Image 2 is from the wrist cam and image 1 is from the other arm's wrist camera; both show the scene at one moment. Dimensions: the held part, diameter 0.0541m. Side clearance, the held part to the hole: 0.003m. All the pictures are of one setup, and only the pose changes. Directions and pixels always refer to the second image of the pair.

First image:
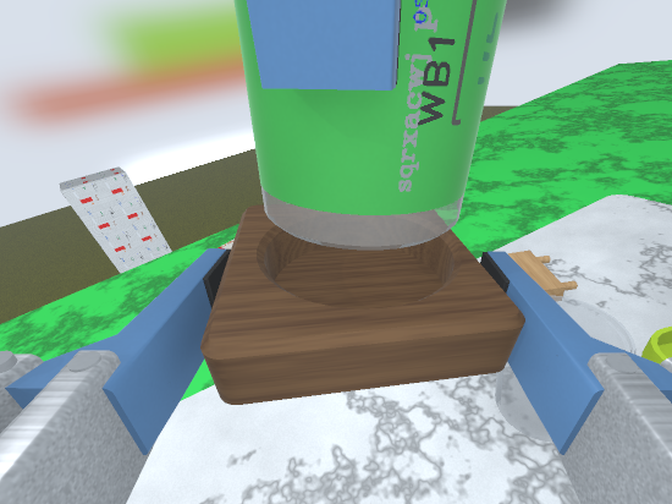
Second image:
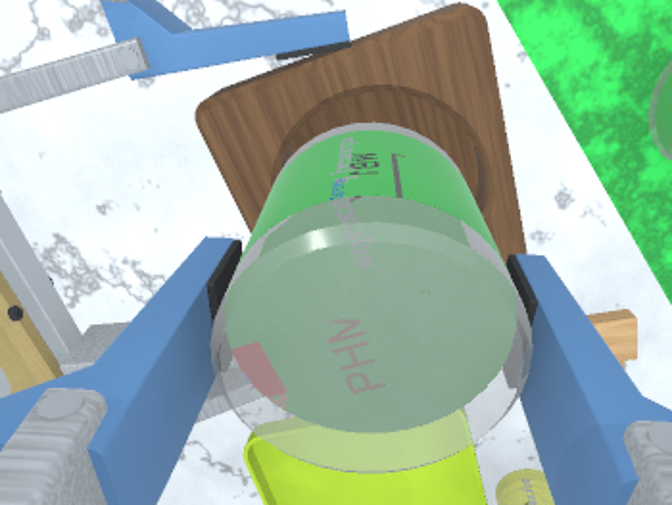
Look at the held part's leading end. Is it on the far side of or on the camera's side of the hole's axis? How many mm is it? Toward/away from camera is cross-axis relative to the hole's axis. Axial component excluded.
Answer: Far side, 1 mm

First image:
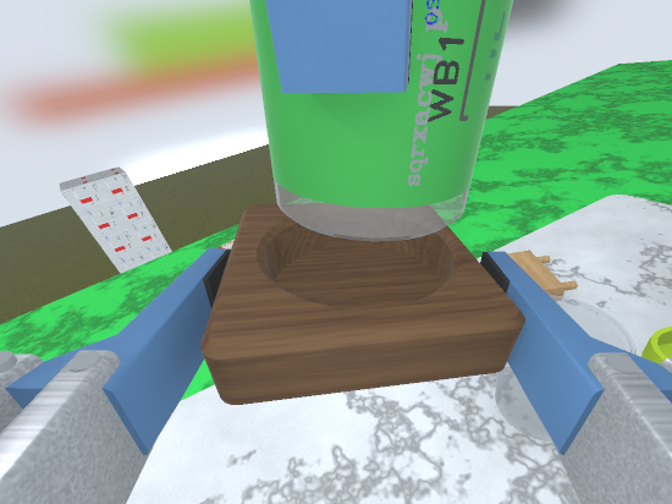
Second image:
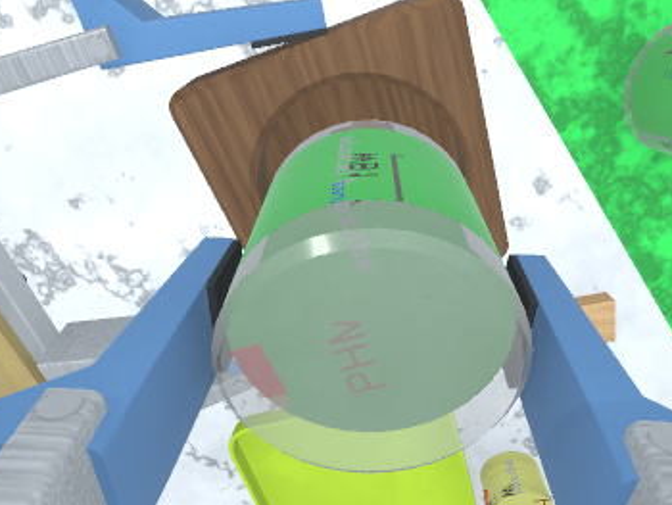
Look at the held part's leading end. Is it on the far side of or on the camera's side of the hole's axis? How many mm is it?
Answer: Far side, 3 mm

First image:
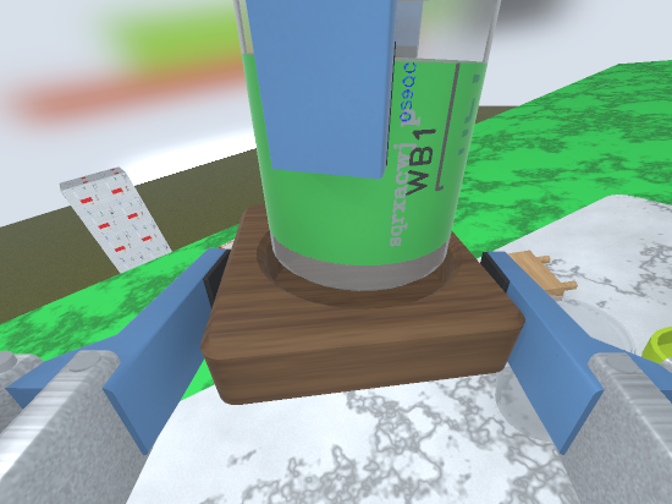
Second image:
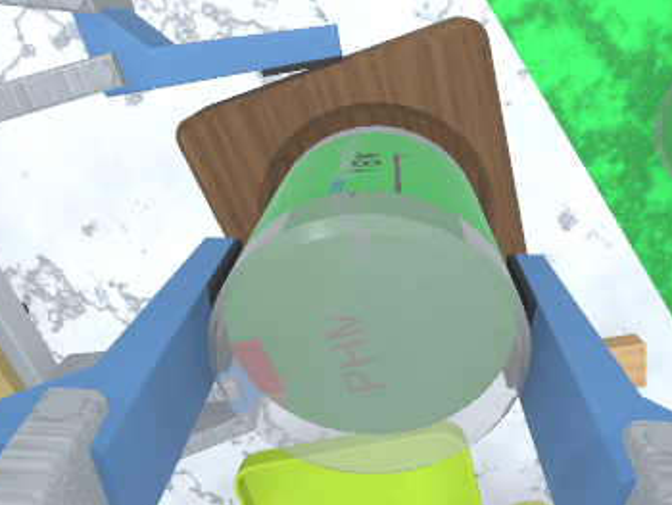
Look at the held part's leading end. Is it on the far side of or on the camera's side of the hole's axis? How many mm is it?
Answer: 0 mm

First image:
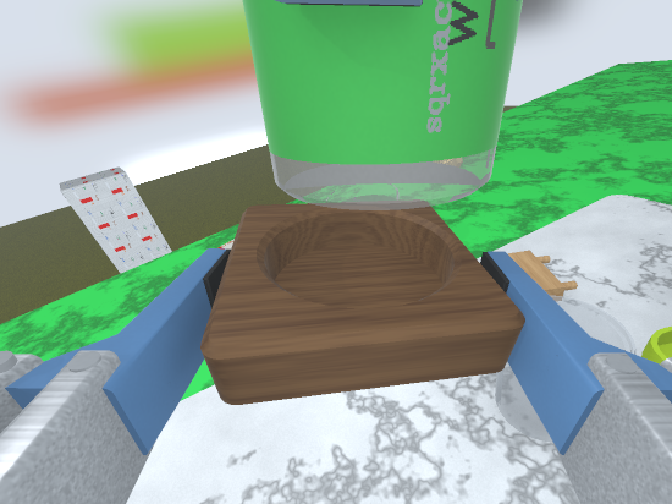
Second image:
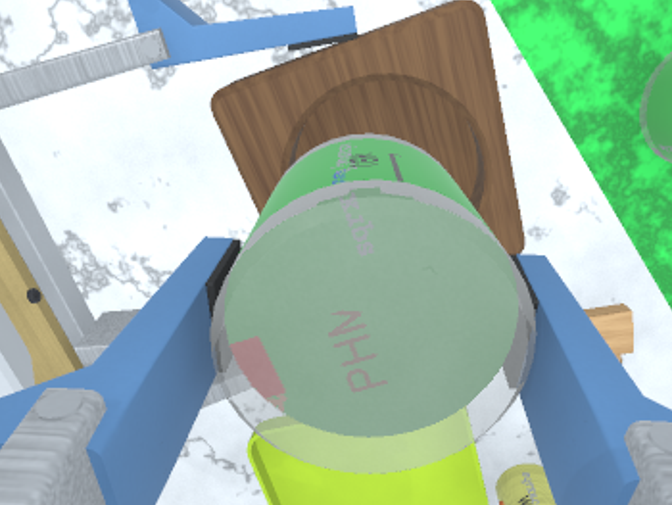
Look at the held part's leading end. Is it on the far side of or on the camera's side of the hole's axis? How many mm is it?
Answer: Far side, 6 mm
